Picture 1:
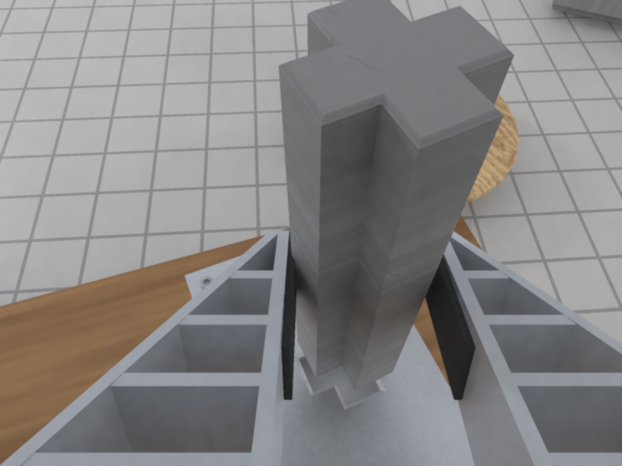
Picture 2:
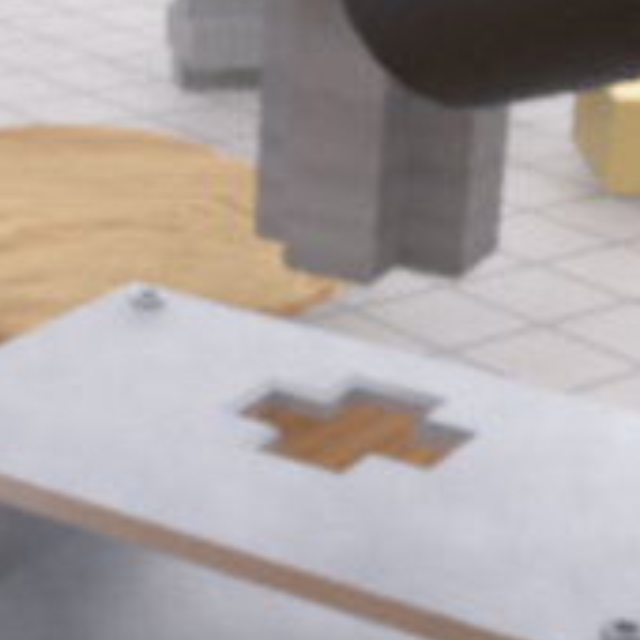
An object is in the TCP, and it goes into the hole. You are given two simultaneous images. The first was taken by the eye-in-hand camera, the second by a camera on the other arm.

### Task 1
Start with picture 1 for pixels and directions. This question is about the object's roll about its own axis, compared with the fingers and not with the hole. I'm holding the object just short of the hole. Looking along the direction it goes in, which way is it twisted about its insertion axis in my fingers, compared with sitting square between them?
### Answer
Counterclockwise

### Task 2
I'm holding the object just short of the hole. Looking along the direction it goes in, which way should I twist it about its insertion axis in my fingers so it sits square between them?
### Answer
Clockwise

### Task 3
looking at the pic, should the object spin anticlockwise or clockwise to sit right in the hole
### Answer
clockwise

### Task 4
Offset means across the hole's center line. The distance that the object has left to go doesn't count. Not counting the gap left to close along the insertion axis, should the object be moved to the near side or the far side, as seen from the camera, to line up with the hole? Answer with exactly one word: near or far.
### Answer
far

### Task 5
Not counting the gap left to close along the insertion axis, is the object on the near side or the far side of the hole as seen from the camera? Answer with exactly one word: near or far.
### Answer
near

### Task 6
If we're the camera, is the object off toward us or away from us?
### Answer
toward us
